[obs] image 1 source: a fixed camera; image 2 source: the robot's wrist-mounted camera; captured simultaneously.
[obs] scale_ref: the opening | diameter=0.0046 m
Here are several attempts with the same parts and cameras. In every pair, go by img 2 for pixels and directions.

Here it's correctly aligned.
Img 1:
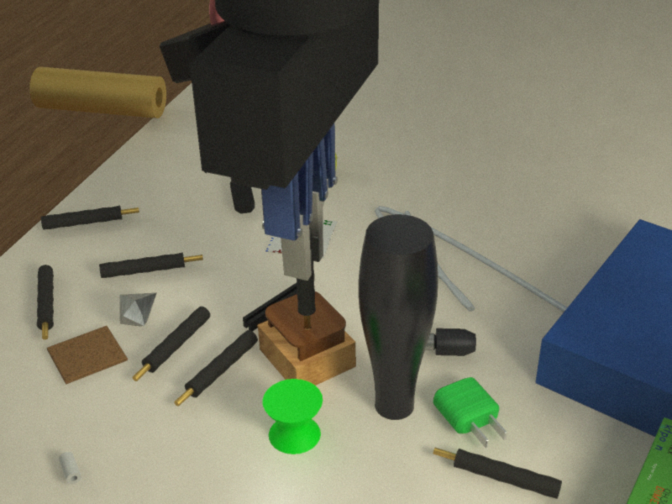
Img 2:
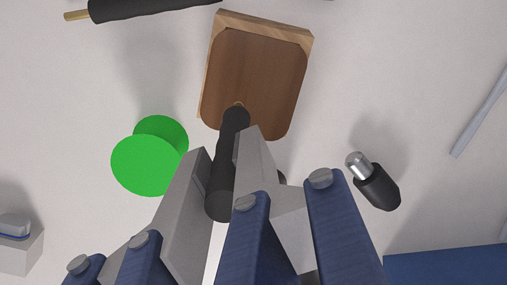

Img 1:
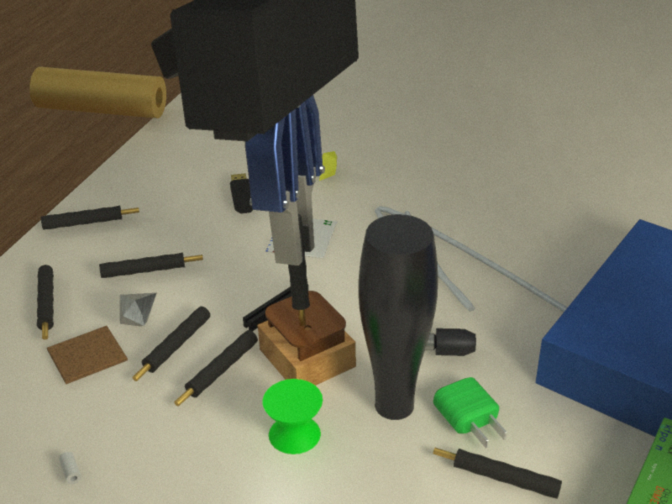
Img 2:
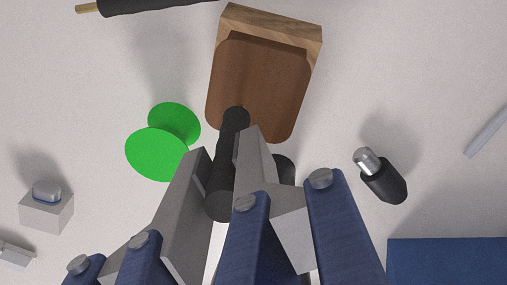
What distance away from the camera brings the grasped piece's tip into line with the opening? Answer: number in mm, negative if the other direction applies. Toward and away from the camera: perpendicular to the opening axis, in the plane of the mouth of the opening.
2.3
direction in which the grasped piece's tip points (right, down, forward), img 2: [0.01, -0.43, 0.90]

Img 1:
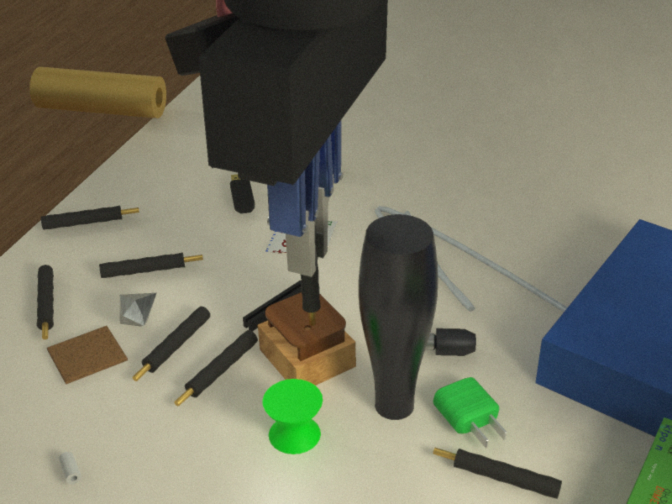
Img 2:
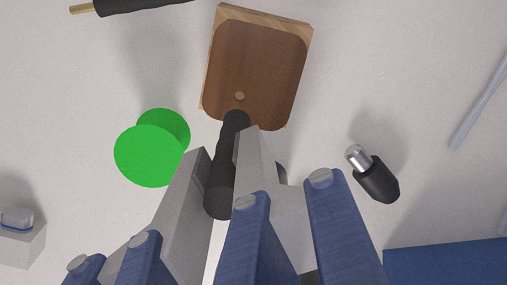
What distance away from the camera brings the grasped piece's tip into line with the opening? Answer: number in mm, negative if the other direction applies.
-4.7
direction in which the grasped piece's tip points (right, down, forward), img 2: [0.02, -0.40, 0.92]

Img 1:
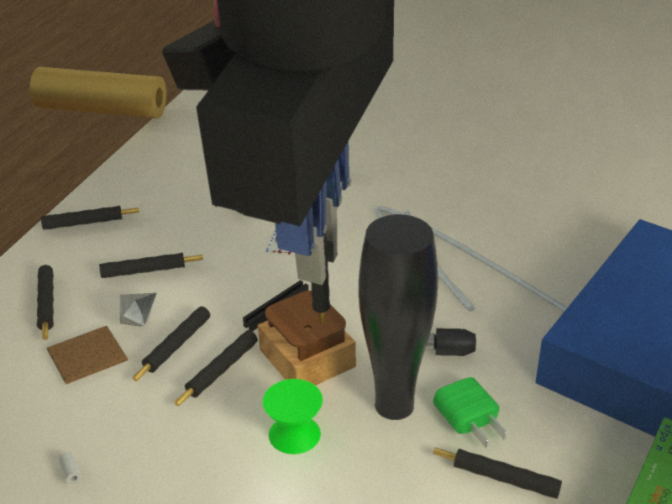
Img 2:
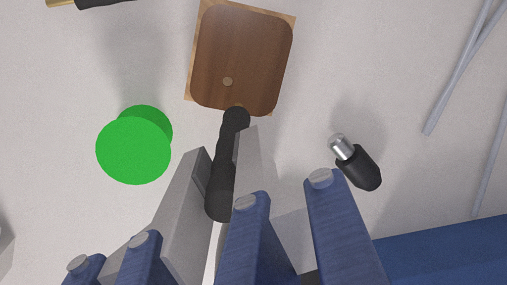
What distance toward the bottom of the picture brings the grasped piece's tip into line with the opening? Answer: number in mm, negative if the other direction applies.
-9.1
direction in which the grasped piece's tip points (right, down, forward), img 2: [0.01, -0.43, 0.90]

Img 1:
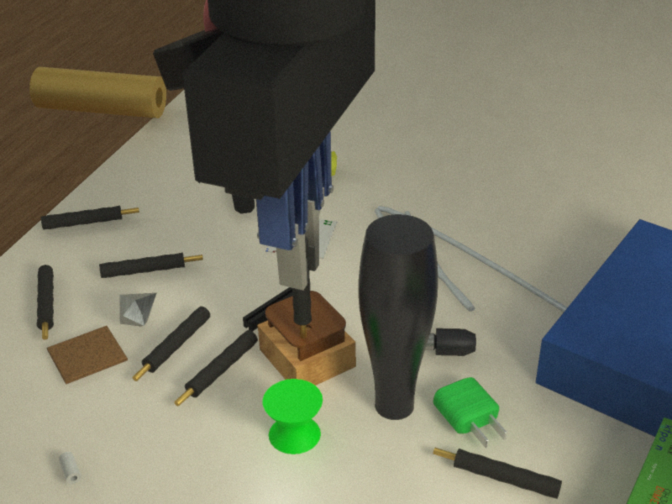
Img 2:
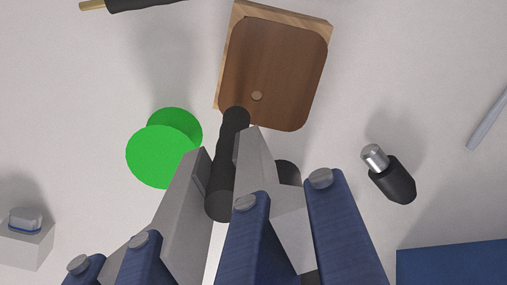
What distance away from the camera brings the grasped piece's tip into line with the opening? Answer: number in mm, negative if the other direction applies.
-5.2
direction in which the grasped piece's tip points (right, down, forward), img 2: [0.01, -0.43, 0.90]

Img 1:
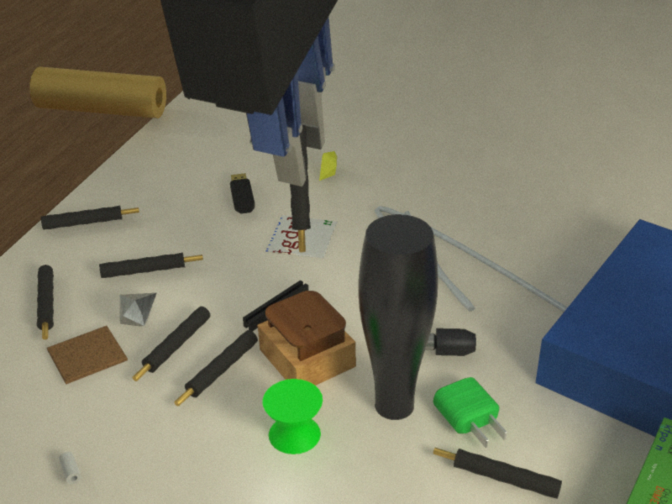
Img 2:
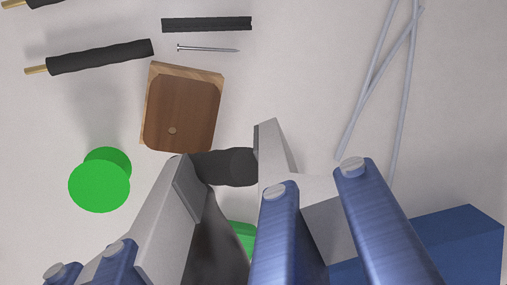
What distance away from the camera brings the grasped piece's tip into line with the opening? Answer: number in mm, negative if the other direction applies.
0.5
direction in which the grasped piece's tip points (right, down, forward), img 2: [-0.47, 0.07, 0.88]
